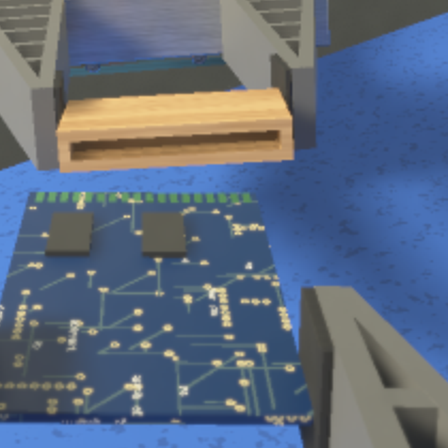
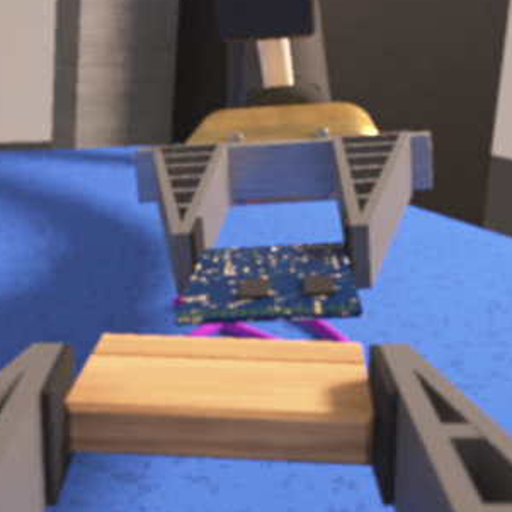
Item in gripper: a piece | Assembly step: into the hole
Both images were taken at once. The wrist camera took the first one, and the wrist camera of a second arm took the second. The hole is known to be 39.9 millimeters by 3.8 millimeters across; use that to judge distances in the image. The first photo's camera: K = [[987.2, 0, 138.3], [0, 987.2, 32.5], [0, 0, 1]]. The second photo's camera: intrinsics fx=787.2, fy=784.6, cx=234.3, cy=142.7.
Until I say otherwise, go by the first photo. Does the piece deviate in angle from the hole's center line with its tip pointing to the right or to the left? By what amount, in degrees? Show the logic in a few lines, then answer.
Tip at (142, 196)
50 mm back along its center line: (142, 373)
If it were straight, that would be at (132, 344)
The difference has a component of 10.7 px to the right
At about 8.49 px/mm, that's 10.7 / 8.49 = 1.3 mm
Its back end leans asin(1.3 / 50) = 1° that way, so its tip points to the left
So: left, 1°
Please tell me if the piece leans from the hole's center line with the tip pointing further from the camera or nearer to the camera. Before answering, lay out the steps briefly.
If it were straight, the piece would be seen about 20° from end-on
It's seen about 24° from end-on
Its back end leans 24 - 20 = 4° further from the camera, so its tip points nearer to the camera
So: nearer
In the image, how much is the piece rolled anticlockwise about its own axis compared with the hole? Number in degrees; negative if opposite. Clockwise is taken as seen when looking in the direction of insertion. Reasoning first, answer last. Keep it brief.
Across its tip, its midline runs from (29, 195) to (254, 197)
Matched to the hole, that would run from (30, 203) to (254, 189)
So it's rolled about 4° clockwise
So: -4
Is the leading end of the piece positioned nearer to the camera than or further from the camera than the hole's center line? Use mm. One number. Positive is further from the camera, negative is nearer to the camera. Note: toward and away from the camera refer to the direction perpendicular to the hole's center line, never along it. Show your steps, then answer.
The first photo: tip at (142, 196), hole at (175, 145)
The second photo: tip at (268, 318), hole at (230, 360)
Let g be the gap along the axis, d the offset away from the first photo's camera, and s the offset to the right in the first photo
s ≈ -5.6 mm
In the first photo it looks 8.3 mm out along the axis: 0.3 g + 0.95 d + 0.05 s = 8.3
In the second photo it looks 9.5 mm out along the axis: 0.45 g - 0.86 d - 0.23 s = 9.5
Solving: g = 22.1 mm, d = 2.0 mm
So: 2.0
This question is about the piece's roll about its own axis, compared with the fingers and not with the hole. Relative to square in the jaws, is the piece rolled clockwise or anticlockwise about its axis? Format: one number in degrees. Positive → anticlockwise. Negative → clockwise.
0
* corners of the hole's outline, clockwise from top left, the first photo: (69, 141), (280, 129), (281, 149), (70, 161)
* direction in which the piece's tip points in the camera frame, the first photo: [0.00, -0.26, 0.97]
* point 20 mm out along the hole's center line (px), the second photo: (239, 314)
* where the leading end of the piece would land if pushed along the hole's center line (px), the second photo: (263, 370)
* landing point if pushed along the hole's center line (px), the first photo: (145, 155)
